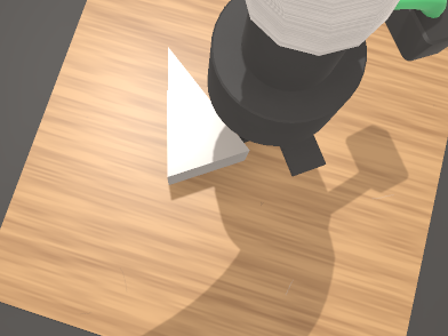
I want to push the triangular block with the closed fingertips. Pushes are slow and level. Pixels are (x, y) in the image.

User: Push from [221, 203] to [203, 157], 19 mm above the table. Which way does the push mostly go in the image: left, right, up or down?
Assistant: up

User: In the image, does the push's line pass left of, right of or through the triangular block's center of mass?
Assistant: Through it

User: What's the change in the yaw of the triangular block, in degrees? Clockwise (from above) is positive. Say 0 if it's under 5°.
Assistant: 0
